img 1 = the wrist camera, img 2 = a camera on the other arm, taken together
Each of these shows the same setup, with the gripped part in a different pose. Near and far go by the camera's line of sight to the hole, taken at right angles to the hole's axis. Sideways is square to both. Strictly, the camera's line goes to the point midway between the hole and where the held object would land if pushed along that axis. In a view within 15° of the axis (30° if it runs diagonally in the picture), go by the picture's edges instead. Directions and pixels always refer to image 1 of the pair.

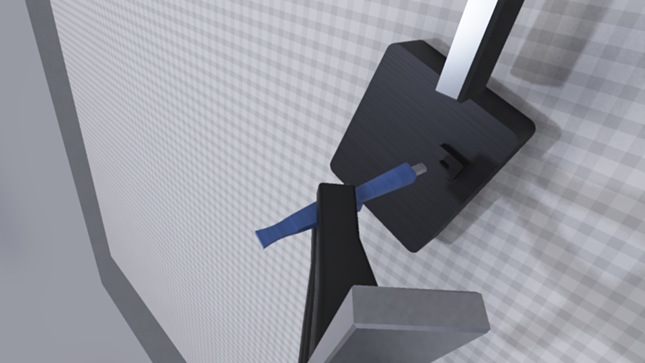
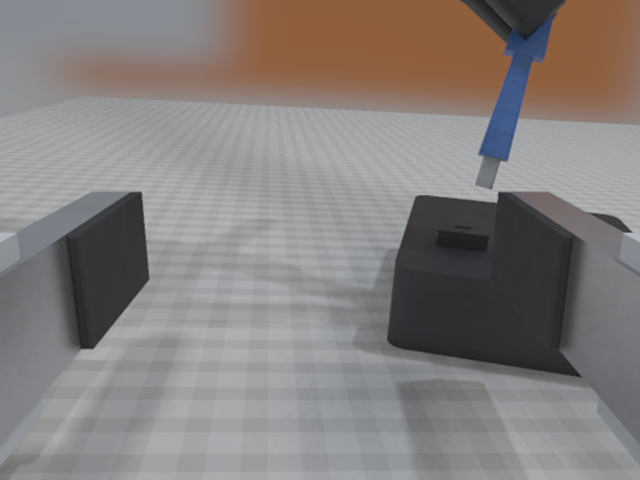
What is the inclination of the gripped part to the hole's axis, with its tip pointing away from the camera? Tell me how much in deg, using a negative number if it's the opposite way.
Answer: -16

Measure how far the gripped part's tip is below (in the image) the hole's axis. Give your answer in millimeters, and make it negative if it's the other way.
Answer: -4

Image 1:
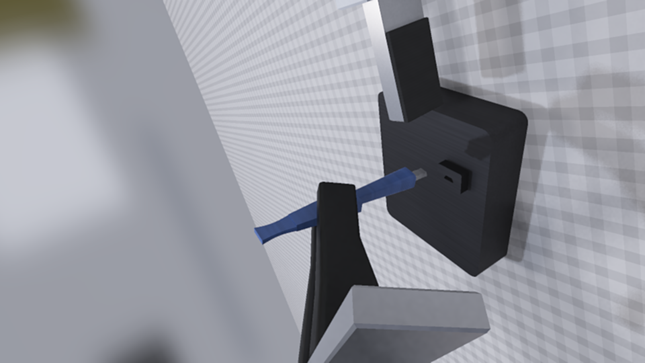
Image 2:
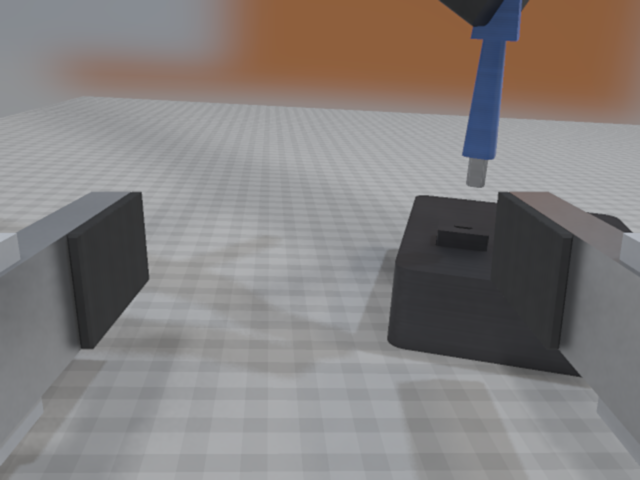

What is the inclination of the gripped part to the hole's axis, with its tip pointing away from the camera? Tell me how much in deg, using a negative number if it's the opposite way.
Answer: 6

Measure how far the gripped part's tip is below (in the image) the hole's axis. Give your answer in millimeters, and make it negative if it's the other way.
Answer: -8

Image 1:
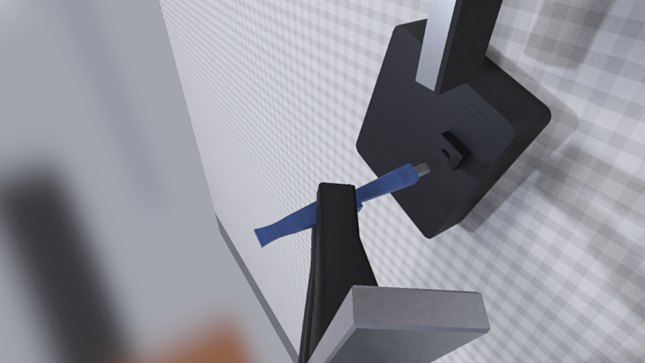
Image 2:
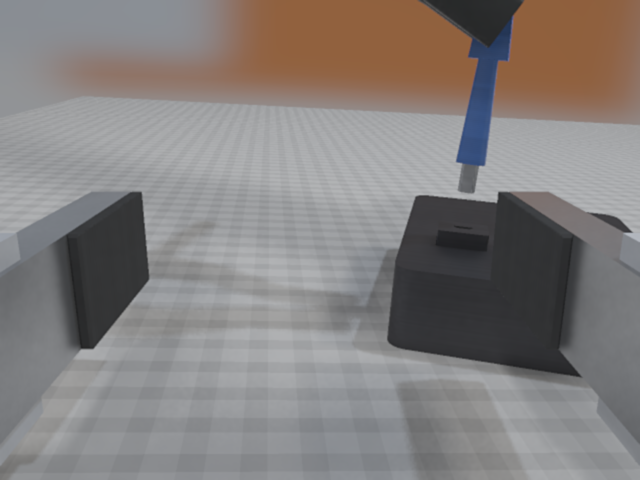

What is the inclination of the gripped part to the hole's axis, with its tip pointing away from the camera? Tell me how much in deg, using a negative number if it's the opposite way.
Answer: -2

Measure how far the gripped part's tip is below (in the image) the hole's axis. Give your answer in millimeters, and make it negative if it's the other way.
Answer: 2

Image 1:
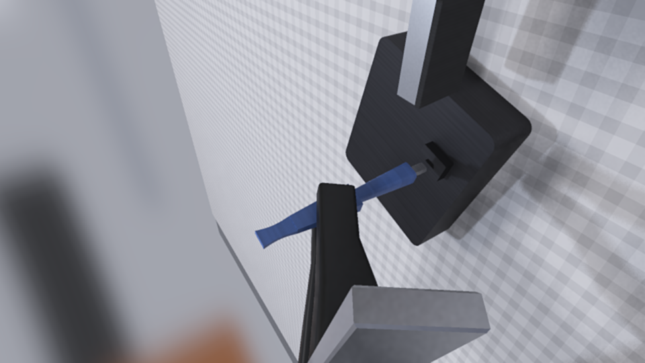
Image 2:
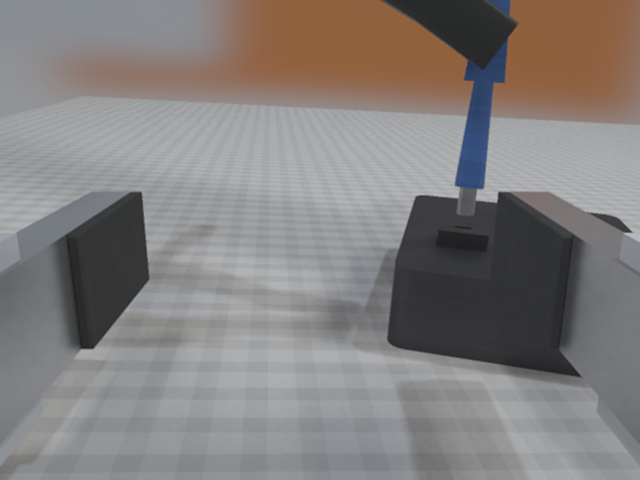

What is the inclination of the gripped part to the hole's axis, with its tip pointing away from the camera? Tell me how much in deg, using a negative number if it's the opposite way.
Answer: 0

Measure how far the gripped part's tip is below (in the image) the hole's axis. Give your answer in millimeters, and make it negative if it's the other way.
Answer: 0

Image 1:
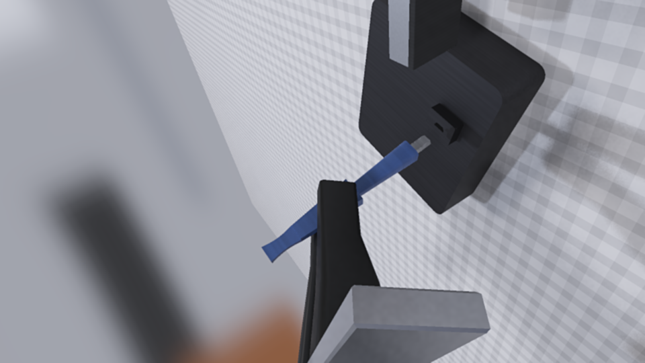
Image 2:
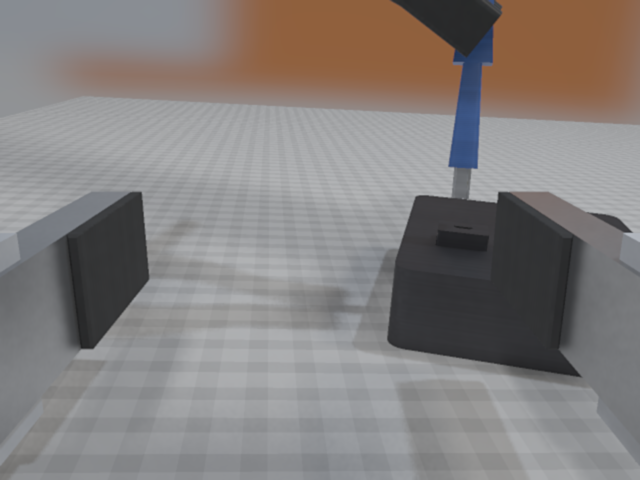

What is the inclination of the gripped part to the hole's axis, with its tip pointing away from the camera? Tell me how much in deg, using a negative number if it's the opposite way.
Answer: -7

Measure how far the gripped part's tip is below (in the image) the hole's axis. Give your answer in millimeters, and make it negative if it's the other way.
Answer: 2

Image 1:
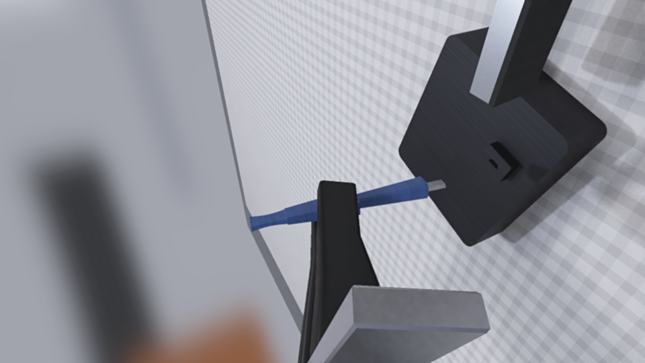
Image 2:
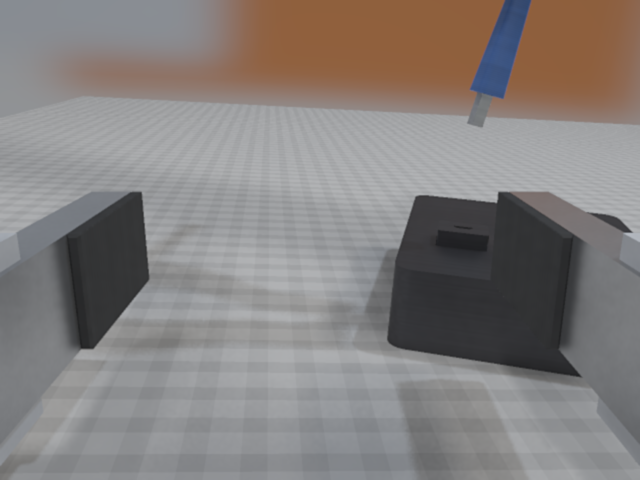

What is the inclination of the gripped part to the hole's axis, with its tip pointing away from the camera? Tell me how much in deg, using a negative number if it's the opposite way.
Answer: -8

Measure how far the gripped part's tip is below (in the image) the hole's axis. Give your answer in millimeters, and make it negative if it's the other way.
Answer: 0
